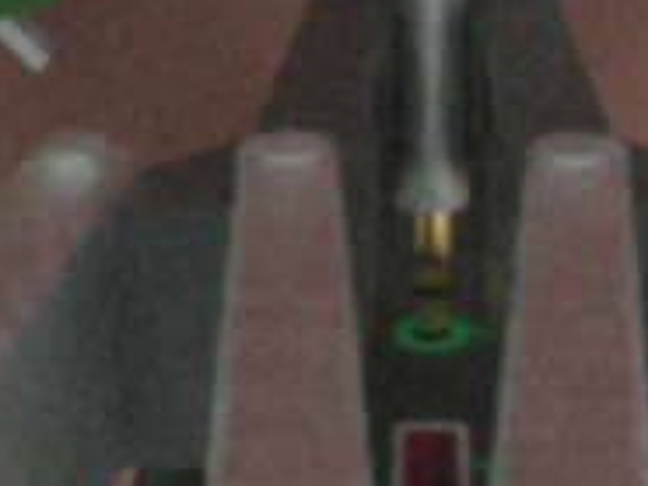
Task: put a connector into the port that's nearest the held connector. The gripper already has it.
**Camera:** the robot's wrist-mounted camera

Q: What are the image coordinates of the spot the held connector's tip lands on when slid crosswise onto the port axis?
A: [431, 330]

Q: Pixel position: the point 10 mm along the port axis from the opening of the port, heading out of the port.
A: [432, 239]

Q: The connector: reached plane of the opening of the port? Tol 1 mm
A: Yes

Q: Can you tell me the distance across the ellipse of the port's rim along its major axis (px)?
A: 42 px

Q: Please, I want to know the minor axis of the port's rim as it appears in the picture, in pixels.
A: 21 px

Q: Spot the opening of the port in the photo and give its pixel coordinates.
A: [431, 332]

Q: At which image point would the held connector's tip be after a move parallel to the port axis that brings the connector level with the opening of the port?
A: [431, 330]

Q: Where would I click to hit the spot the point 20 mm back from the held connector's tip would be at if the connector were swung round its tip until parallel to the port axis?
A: [432, 141]

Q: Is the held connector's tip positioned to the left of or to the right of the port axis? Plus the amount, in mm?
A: 0.0 mm

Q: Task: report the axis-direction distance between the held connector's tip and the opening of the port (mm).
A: 0.1 mm

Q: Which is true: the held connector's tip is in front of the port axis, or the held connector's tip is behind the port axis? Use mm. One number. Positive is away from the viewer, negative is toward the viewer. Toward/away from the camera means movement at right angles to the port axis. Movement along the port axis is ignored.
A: 0.4

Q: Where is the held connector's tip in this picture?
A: [431, 329]

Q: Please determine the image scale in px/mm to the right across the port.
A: 9.8
